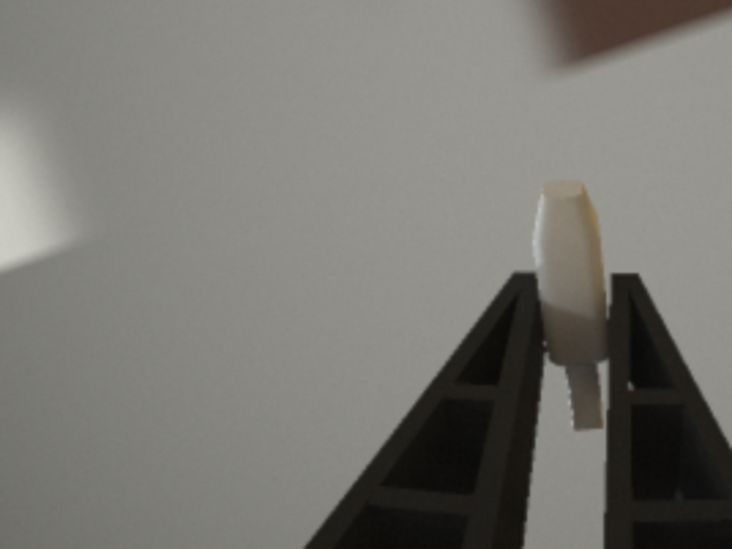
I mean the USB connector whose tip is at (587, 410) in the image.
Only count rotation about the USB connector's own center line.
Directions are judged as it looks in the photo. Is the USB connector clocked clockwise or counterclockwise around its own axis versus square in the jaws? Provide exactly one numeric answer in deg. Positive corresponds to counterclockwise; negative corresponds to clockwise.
+4
